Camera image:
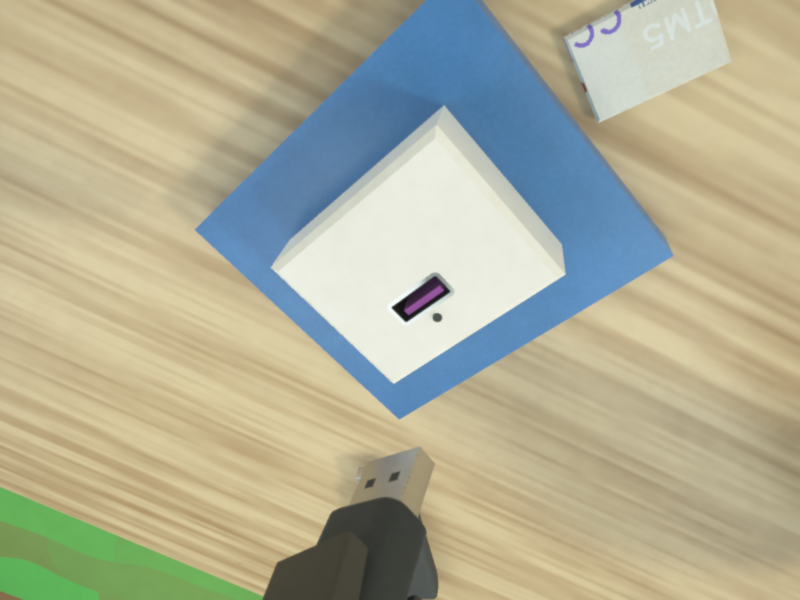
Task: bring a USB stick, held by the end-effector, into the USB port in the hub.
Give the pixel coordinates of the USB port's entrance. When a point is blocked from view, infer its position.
x=420, y=299
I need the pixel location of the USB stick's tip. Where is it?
x=400, y=462
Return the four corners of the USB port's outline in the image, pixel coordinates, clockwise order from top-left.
x=390, y=307, x=435, y=274, x=451, y=291, x=406, y=323
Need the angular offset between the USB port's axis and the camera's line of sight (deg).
32.4°
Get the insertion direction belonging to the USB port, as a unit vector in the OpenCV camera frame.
[0.16, -0.52, 0.84]
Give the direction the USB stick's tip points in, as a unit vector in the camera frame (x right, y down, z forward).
[0.29, -0.57, 0.77]
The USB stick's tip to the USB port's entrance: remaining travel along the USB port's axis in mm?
30.9 mm
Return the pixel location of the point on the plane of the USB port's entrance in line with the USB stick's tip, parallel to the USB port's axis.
x=424, y=353
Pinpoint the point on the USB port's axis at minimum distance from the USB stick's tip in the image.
x=394, y=401
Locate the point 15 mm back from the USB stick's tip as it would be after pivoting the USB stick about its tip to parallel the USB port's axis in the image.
x=384, y=536
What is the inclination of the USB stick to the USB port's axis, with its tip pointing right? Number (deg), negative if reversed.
6.9
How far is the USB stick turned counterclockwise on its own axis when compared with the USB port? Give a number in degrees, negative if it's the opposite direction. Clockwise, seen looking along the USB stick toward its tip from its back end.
-6.0
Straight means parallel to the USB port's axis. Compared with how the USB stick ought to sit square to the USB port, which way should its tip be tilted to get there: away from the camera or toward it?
Away from the camera
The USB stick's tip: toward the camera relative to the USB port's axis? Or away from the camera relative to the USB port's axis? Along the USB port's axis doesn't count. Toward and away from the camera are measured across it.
Away
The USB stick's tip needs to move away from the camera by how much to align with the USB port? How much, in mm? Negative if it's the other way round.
-13.0
